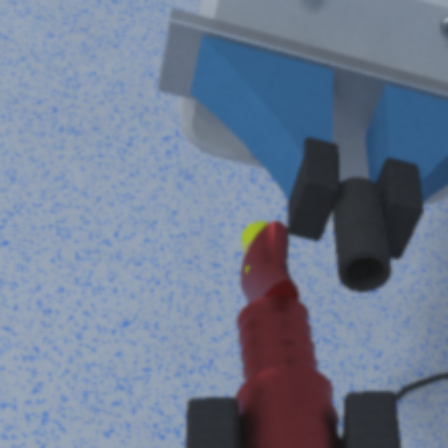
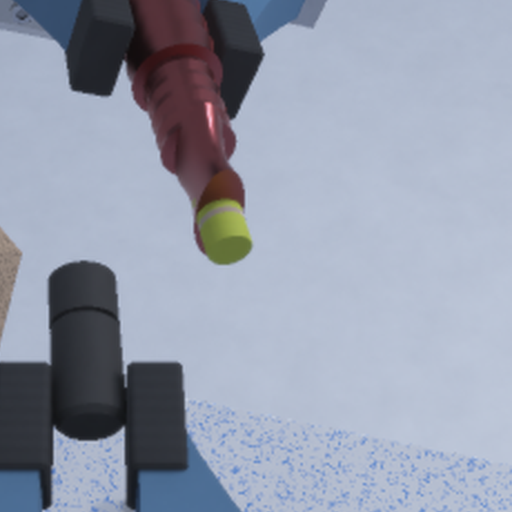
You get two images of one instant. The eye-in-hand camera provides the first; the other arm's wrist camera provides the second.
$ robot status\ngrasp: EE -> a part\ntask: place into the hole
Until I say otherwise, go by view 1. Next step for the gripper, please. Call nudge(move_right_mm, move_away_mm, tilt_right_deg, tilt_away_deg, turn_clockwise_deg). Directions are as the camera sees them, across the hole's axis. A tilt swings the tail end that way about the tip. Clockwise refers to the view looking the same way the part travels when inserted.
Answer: nudge(18.6, 11.7, -5, -4, 0)
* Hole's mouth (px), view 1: (364, 272)
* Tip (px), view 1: (260, 234)
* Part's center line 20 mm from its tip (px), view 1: (272, 318)
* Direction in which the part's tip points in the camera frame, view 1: [-0.12, -0.78, 0.61]
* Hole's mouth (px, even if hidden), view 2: (82, 281)
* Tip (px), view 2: (230, 250)
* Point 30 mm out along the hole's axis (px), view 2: (73, 132)
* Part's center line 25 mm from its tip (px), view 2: (192, 129)
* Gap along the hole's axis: 0.9 mm
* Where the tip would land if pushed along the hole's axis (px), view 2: (231, 255)
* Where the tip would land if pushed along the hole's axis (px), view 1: (260, 231)
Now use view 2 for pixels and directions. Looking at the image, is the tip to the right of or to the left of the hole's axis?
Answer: Right
